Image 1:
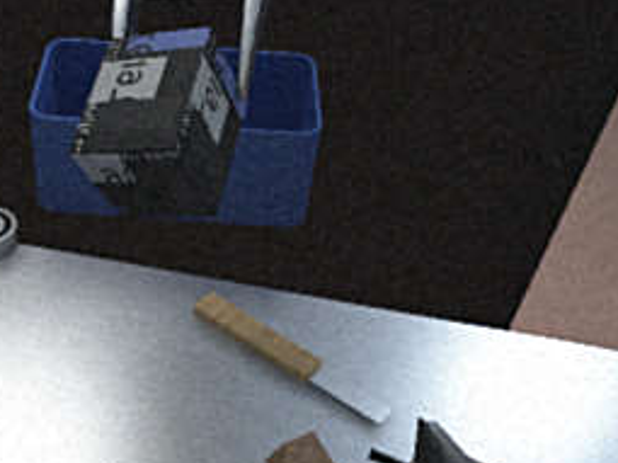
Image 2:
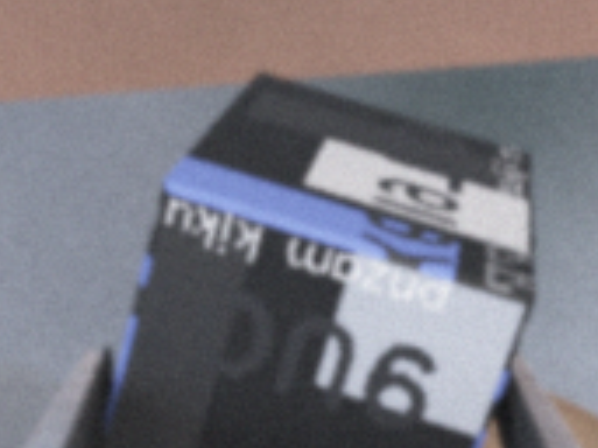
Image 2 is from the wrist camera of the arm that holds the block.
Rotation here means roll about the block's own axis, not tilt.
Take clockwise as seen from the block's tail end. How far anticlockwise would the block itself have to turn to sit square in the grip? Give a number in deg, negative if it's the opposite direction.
+15

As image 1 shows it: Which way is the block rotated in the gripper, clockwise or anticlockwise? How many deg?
Anticlockwise, 15 degrees

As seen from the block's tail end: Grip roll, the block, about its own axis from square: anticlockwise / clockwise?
Clockwise

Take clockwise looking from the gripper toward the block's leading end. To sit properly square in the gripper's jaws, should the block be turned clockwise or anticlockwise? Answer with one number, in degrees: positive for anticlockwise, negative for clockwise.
+15
